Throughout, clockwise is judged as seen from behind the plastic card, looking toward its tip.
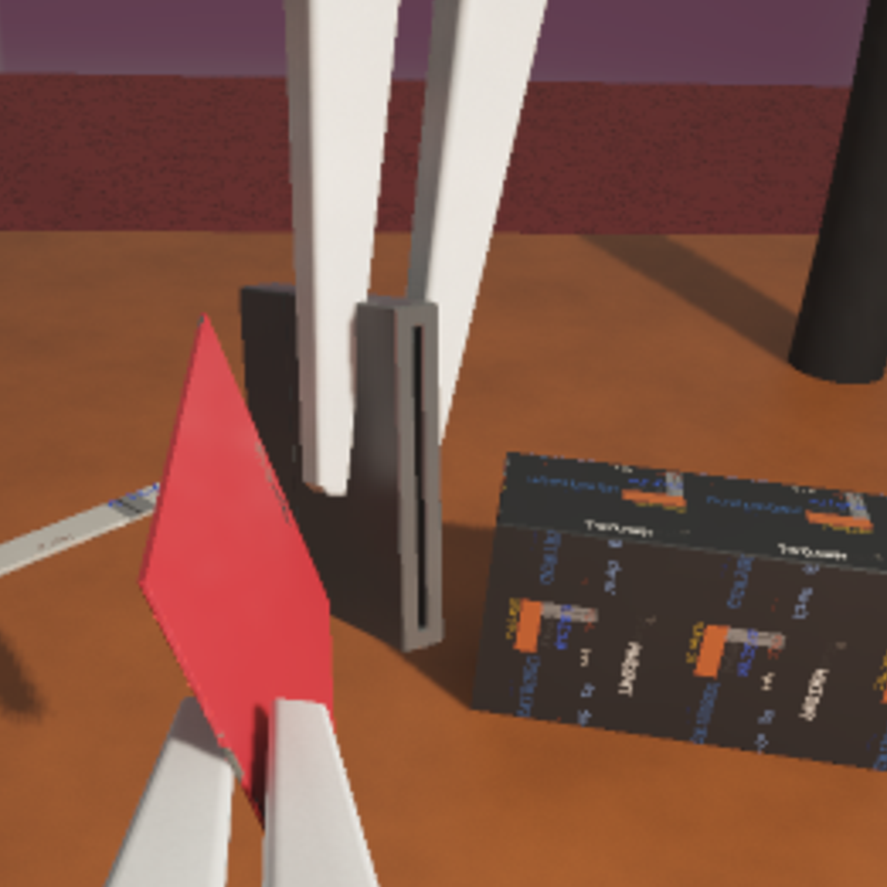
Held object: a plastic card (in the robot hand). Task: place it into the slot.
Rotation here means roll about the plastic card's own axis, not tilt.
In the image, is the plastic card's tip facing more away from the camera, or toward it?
away
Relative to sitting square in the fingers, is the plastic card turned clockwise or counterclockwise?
counterclockwise
